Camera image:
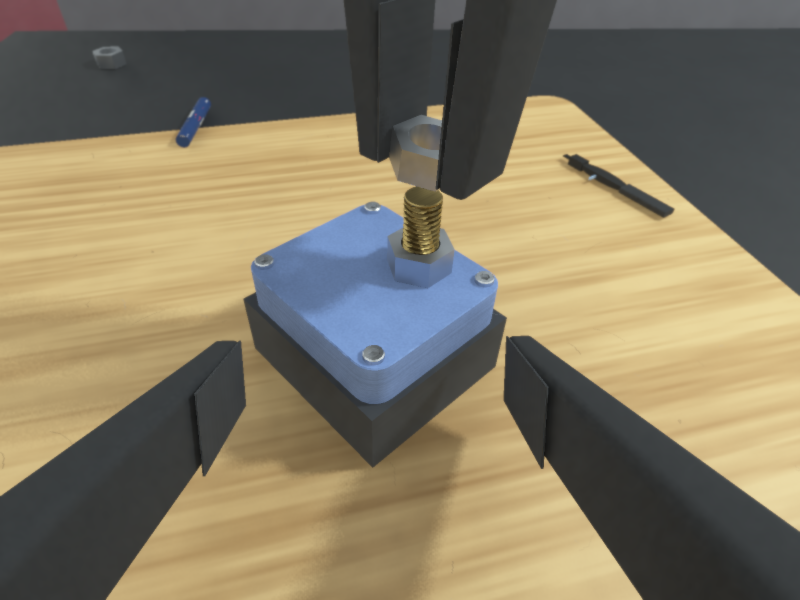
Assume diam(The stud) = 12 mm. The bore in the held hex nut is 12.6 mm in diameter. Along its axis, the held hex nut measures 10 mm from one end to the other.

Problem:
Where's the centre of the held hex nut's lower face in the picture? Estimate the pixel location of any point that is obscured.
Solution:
(425, 168)

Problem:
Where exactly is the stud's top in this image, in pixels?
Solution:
(423, 195)

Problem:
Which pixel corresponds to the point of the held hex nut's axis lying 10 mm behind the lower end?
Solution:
(431, 137)

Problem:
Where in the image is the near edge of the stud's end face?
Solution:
(423, 206)

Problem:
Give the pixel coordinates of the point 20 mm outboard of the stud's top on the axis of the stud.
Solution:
(427, 132)

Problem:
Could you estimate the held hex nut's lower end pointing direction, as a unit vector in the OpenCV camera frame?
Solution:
[-0.12, 0.65, 0.75]

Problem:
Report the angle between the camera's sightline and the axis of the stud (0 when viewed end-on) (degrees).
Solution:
58 deg

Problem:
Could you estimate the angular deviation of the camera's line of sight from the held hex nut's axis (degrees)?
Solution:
56 deg

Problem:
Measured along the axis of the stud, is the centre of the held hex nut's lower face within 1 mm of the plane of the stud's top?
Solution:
No

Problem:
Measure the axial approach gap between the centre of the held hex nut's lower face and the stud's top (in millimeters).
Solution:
9.0 mm

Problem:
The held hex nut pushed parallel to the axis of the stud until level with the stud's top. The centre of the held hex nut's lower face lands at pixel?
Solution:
(423, 195)

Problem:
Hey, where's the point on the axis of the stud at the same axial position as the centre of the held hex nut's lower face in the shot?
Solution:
(425, 168)

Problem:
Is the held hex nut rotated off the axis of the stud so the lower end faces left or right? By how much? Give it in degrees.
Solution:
Left, 6 deg

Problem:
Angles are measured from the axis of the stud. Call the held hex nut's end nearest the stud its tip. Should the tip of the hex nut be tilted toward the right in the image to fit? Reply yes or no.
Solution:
yes

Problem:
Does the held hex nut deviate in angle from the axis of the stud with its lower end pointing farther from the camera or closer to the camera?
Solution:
Farther

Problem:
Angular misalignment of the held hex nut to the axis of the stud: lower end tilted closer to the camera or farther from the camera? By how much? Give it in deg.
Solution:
Farther, 5 deg
